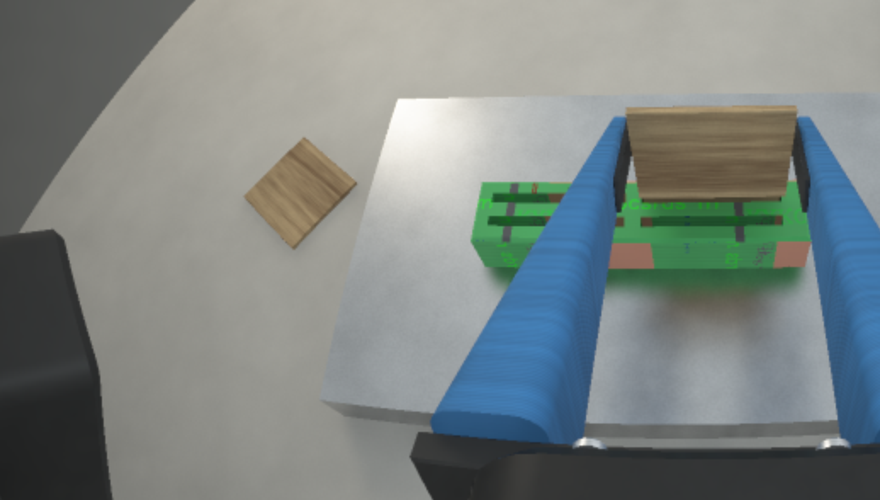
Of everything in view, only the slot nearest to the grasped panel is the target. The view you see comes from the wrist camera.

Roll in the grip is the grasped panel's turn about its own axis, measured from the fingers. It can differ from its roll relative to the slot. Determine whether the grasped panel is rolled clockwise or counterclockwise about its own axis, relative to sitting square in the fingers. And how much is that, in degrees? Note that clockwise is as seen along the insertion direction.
Counterclockwise, 0.7°

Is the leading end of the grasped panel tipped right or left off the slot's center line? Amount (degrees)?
Right, 0.4°

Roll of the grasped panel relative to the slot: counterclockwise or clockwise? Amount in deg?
0.0°

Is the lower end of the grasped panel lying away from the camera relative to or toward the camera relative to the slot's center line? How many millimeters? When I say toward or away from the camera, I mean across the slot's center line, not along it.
Away, 0.2 mm
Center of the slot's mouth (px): (711, 221)
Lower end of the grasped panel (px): (712, 195)
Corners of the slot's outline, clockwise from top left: (640, 216), (782, 214), (783, 225), (640, 226)
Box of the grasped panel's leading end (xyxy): [639, 190, 785, 198]
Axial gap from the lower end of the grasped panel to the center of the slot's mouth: 15.7 mm
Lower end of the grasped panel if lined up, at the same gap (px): (711, 195)
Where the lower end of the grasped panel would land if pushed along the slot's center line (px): (712, 220)
